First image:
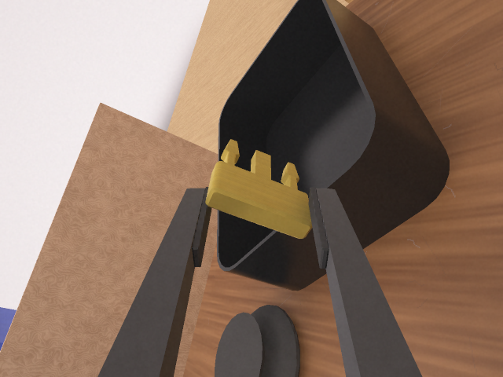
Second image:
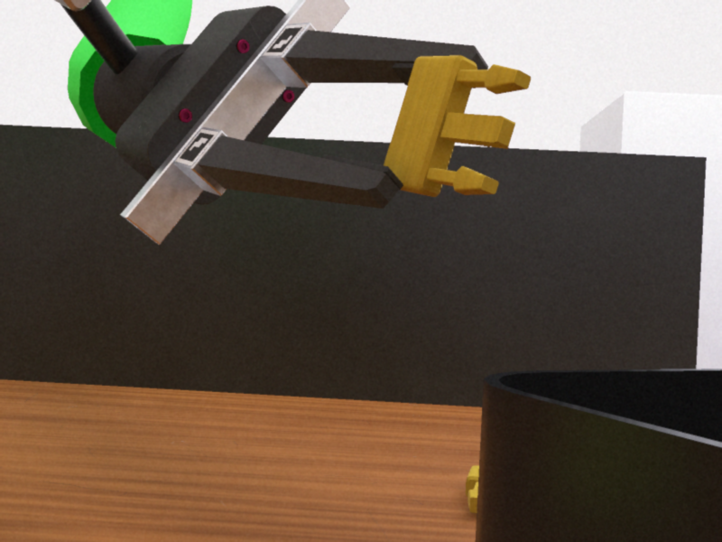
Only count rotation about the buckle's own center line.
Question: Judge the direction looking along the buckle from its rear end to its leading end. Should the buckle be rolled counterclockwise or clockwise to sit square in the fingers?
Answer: Counterclockwise

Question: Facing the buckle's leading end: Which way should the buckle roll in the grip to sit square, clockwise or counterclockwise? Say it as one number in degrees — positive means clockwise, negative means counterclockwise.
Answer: 24
